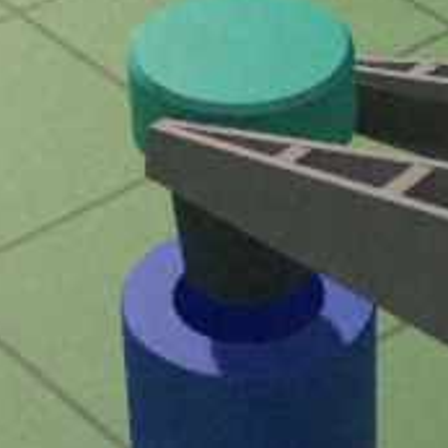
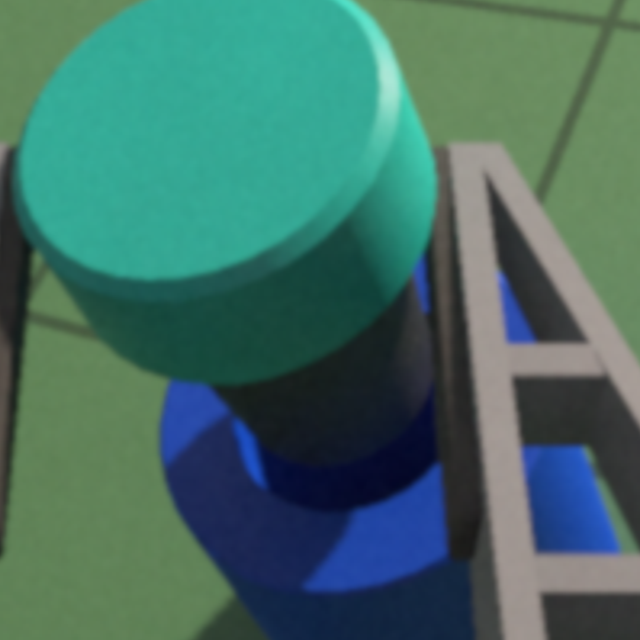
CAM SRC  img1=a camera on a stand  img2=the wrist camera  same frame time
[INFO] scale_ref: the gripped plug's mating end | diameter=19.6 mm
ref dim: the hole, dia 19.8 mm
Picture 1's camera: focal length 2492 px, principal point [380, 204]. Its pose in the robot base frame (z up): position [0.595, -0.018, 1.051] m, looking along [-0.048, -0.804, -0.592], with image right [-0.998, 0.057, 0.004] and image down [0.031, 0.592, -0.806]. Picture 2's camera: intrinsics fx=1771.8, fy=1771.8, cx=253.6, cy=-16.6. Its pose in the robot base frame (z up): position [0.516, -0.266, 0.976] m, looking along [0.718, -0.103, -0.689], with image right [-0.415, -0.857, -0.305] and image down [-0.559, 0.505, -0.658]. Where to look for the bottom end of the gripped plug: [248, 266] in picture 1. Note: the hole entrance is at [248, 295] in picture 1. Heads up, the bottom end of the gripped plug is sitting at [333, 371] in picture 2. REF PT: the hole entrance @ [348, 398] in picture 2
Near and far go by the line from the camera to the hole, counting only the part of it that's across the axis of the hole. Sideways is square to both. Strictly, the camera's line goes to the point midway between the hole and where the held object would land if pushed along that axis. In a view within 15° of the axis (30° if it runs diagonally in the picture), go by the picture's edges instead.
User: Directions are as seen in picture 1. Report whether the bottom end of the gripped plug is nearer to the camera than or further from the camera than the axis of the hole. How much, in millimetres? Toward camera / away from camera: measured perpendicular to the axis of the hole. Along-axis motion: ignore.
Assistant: 0.0 mm

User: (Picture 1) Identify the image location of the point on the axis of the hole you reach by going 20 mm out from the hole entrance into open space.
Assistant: [244, 167]

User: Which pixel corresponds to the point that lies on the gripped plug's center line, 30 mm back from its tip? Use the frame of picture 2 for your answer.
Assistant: [213, 148]

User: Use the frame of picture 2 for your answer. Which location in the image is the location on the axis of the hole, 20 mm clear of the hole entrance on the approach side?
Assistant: [275, 264]

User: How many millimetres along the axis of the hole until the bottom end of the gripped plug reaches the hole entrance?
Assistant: 4.6 mm

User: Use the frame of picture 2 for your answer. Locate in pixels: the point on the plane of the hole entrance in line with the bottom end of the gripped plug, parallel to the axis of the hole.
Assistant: [348, 399]

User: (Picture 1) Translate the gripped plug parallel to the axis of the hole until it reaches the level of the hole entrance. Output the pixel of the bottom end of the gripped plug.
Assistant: [249, 294]
